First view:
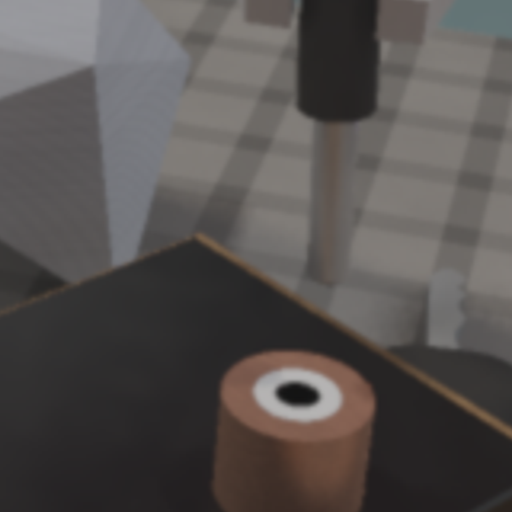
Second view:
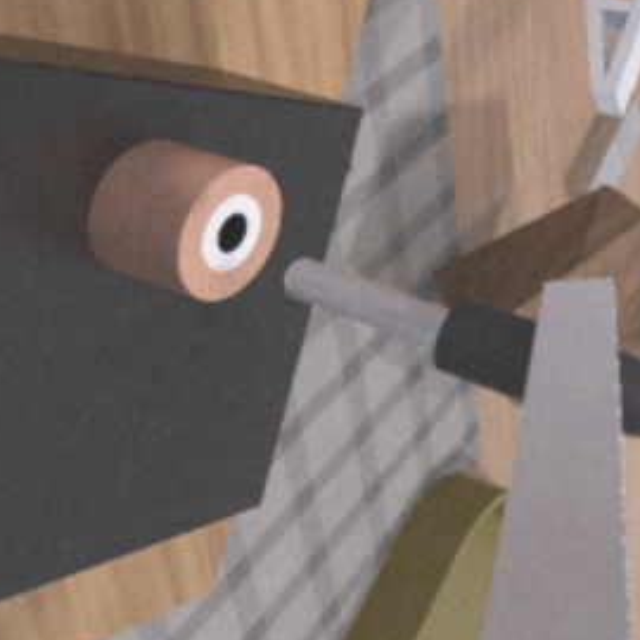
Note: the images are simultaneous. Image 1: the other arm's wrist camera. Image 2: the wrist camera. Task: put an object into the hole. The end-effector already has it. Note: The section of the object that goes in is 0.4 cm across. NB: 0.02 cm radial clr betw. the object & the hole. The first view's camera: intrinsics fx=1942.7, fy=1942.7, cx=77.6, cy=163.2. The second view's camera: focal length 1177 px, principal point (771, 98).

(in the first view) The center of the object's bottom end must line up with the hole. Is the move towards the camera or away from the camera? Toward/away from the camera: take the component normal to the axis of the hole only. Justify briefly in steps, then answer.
The first view: leading end at (328, 277), hole at (297, 394)
The second view: leading end at (293, 275), hole at (232, 232)
Let g be the gap along the axis, d the offset away from the first view's camera, and s the offset to the right in the first view
s ≈ 1.6 mm
In the first view it looks 11.1 mm out along the axis: 0.82 g + 0.57 d = 11.1
In the second view it looks 6.7 mm out along the axis: 0.8 g - 0.35 d - 0.49 s = 6.7
Solving: g = 11.0 mm, d = 3.7 mm
So: towards
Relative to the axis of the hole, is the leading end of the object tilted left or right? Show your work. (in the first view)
Leading end at (328, 277)
20 mm back along its center line: (337, 84)
If it were straight, that would be at (350, 85)
The difference has a component of 13.5 px left
At about 11.44 px/mm, that's 13.5 / 11.44 = 1.2 mm
Its tail end leans asin(1.2 / 20) = 3° that way, so its leading end points right
So: right
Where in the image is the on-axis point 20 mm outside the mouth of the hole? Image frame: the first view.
(318, 211)
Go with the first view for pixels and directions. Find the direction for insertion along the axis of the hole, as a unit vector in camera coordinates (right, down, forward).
[-0.04, 0.88, 0.48]
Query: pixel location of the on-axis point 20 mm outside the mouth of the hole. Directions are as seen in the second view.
(397, 285)
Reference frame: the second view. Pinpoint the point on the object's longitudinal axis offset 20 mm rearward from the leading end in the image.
(473, 340)
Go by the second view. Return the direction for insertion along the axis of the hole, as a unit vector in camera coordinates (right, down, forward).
[-0.94, -0.23, 0.26]
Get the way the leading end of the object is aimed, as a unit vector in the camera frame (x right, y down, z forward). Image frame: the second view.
[-0.94, -0.27, 0.22]
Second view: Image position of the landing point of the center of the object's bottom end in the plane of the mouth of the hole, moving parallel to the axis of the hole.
(202, 246)
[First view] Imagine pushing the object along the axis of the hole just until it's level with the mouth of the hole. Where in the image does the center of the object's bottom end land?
(316, 374)
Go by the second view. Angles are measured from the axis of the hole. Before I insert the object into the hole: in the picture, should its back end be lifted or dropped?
Lifted
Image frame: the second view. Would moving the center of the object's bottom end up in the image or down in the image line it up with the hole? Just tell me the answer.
up
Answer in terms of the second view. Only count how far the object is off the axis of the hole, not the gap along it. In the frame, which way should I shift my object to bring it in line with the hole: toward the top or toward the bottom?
top
